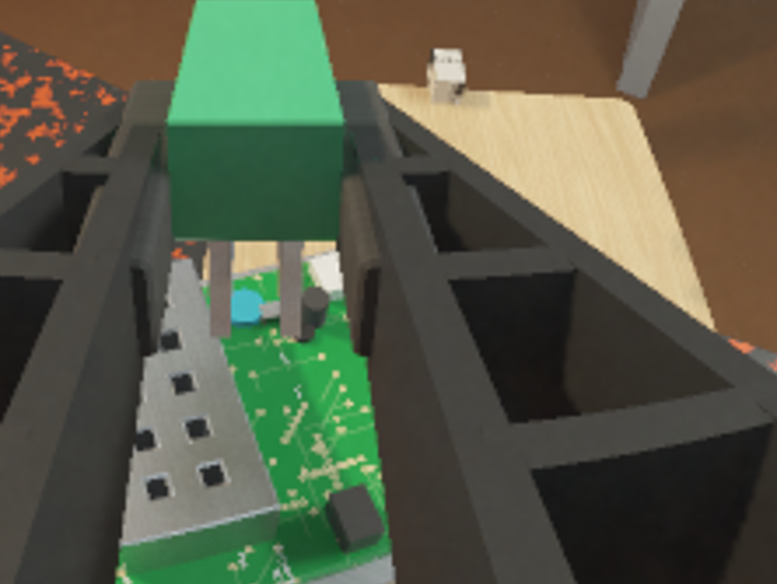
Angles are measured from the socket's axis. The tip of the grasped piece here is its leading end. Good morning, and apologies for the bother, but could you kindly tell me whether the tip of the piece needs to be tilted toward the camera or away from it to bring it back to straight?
Away
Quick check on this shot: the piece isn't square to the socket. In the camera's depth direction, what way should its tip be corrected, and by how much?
Away from the camera, 17.9°
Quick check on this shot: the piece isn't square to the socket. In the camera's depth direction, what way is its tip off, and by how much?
Toward the camera, 17.9°
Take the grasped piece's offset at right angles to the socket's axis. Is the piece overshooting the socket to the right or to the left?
right
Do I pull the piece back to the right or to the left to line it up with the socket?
left
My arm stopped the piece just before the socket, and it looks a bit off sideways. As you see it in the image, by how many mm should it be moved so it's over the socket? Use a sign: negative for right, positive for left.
+14 mm
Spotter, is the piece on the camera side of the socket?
No
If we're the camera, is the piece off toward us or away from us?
away from us
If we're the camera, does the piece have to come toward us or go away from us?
toward us
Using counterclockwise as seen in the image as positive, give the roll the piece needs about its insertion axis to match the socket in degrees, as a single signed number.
18.3
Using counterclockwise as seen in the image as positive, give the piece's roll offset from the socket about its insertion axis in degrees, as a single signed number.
-18.3
